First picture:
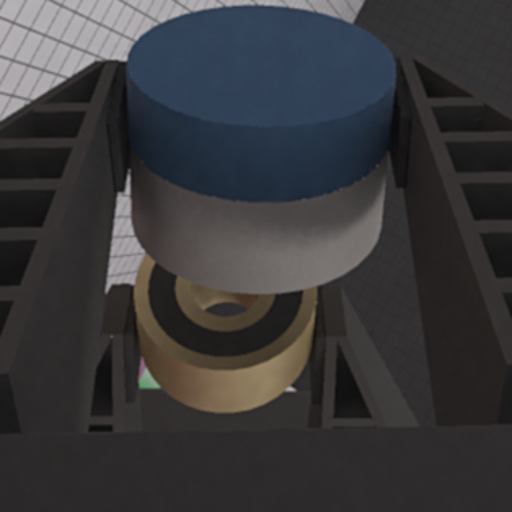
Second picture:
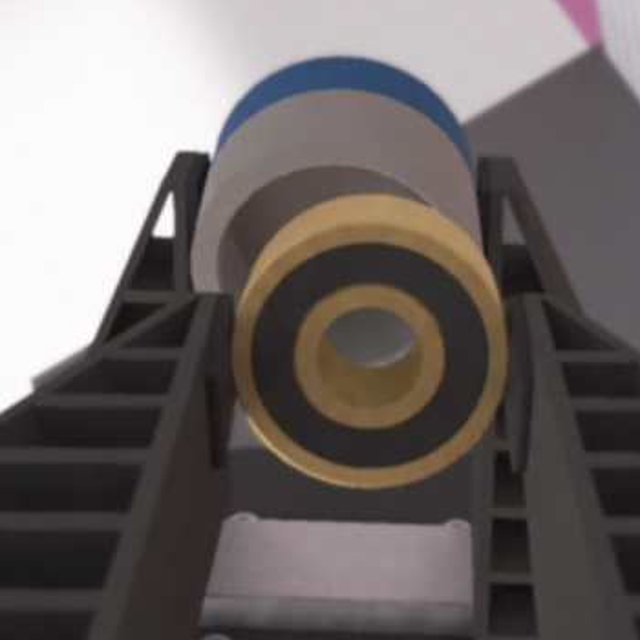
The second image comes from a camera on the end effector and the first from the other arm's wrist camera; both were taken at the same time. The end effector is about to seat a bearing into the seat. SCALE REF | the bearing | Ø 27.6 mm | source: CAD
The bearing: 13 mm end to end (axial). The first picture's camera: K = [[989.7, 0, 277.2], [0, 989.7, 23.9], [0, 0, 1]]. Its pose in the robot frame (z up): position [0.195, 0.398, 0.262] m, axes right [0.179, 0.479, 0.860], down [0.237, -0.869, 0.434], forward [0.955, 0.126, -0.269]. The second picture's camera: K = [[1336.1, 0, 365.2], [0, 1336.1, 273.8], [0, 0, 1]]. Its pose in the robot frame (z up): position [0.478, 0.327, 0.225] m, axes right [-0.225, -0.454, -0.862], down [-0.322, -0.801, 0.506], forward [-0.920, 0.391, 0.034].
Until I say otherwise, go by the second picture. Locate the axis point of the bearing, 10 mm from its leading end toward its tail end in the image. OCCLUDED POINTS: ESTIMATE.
[370, 350]
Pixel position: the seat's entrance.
[337, 271]
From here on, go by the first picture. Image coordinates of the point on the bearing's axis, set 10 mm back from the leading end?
[226, 321]
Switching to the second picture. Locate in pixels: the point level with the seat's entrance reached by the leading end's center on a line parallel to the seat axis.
[372, 240]
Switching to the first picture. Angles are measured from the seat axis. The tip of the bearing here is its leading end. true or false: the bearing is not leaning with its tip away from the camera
true
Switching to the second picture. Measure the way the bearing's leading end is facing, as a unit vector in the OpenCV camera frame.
[0.02, -0.26, 0.97]
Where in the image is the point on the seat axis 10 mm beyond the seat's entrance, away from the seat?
[334, 318]
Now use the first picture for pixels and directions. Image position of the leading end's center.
[225, 286]
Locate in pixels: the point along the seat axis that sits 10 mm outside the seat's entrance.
[254, 268]
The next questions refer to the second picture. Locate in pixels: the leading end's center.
[371, 320]
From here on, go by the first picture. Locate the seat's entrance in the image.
[256, 211]
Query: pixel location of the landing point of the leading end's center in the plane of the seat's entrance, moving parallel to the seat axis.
[227, 193]
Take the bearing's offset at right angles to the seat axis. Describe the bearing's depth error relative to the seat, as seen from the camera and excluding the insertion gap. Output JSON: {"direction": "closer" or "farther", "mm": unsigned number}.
{"direction": "farther", "mm": 4.3}
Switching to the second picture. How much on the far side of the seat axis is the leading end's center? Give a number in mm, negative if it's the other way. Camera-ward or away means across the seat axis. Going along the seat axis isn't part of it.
-4.4
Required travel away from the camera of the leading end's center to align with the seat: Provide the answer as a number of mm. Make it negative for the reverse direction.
+4.4
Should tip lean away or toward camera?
toward
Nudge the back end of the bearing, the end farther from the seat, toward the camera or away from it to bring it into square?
Away from it
